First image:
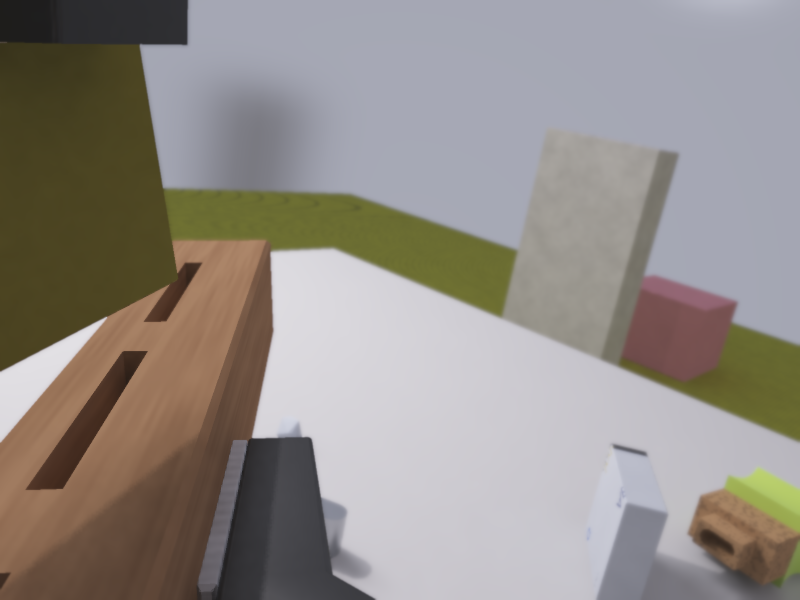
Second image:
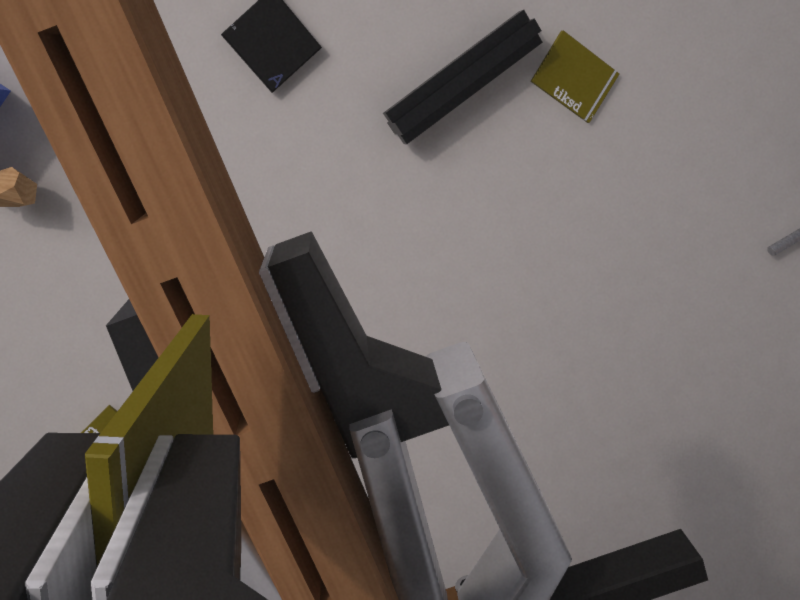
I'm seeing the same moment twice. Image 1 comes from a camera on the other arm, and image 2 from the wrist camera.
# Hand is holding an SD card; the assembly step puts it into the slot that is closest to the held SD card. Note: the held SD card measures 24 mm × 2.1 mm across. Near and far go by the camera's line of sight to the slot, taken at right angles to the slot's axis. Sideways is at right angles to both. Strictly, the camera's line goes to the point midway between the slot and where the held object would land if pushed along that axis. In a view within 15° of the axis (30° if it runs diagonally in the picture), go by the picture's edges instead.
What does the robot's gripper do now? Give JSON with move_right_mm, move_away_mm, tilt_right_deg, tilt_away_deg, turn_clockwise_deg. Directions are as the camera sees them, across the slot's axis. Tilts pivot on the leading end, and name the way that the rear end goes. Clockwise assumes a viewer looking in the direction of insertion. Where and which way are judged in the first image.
{"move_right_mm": 0.8, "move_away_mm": 2.4, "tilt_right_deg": 4, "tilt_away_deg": -2, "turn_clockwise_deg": -23}
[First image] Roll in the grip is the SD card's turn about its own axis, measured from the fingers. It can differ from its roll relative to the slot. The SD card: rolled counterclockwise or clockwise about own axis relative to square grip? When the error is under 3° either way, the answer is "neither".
neither
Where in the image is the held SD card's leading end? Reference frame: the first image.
x=76, y=327
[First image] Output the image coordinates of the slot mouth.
x=98, y=407
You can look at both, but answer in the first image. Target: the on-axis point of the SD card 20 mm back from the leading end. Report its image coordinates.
x=17, y=51
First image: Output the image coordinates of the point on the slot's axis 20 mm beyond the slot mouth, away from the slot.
x=68, y=166
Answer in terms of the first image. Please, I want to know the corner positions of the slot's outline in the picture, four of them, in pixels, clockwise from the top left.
x=122, y=351, x=148, y=350, x=62, y=489, x=24, y=490
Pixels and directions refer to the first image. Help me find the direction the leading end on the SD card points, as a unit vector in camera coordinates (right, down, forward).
[0.06, 0.95, 0.32]
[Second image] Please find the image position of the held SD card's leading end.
x=204, y=402
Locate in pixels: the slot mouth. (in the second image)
x=207, y=360
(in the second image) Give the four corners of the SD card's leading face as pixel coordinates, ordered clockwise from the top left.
x=192, y=313, x=209, y=314, x=215, y=483, x=199, y=482
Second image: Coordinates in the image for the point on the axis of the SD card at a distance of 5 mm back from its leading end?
x=193, y=421
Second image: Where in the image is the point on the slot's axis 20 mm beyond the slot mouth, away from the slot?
x=175, y=430
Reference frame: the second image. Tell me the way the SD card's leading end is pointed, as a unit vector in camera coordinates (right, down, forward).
[0.00, -0.34, 0.94]
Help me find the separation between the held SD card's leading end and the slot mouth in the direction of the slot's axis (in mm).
8 mm
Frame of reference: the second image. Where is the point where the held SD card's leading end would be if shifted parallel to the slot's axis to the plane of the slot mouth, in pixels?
x=215, y=376
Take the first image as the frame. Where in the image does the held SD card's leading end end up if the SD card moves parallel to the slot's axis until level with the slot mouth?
x=88, y=421
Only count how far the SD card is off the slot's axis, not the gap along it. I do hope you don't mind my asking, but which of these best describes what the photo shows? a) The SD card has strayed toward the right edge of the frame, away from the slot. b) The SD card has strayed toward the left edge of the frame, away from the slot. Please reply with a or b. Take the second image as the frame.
a
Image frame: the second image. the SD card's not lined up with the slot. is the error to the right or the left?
to the right
